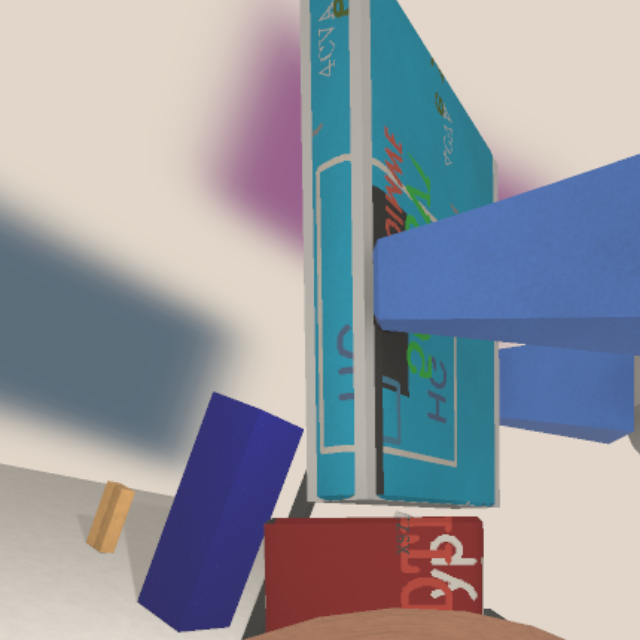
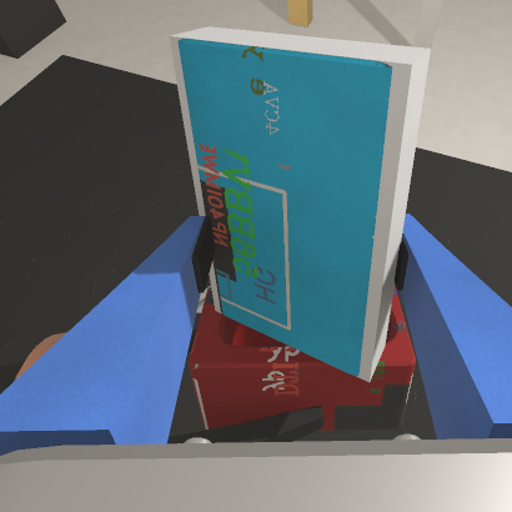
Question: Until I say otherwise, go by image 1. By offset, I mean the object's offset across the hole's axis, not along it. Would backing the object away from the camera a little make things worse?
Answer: No

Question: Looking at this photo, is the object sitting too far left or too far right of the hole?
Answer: It's sitting too far right.

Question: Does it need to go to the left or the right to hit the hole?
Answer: left
